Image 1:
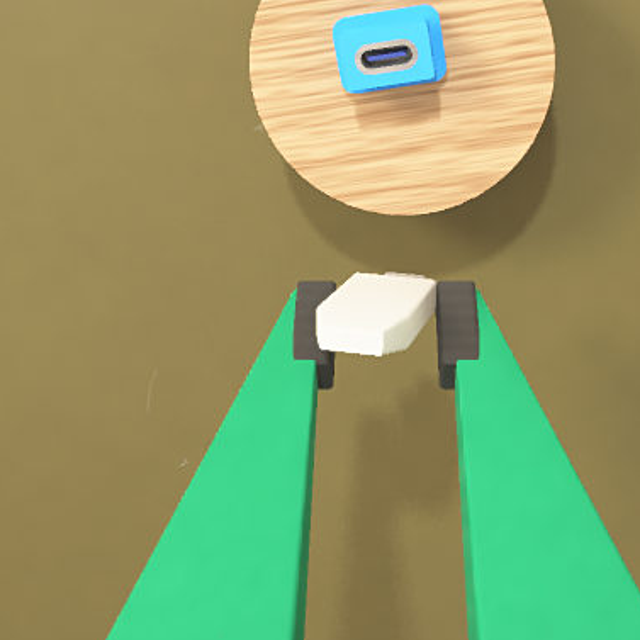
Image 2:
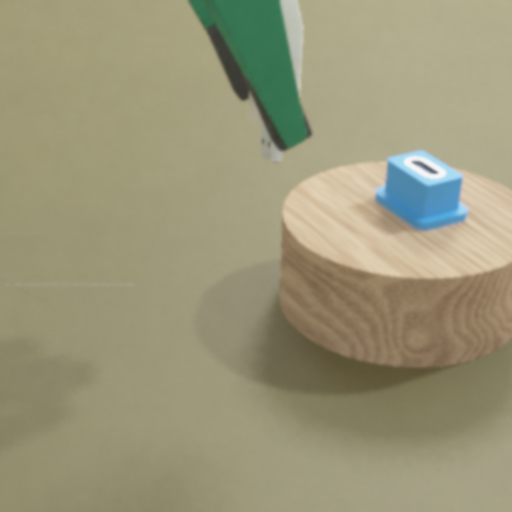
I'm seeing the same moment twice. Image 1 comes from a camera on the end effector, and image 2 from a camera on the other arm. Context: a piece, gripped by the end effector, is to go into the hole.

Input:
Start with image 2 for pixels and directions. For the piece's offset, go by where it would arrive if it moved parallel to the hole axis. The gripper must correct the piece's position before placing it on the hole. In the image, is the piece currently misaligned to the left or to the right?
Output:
To the left

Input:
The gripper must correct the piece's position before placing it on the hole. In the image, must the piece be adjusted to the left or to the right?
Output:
To the right

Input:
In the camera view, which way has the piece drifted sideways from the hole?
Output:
To the left

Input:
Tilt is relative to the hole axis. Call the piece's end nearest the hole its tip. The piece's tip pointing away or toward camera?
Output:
toward

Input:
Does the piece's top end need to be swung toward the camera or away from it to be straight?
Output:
The top end needs to be swung toward the camera.

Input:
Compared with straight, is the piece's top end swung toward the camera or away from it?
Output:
The top end is swung away from the camera.

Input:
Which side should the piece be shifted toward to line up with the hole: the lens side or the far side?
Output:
the far side

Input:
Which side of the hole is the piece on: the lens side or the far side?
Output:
the lens side
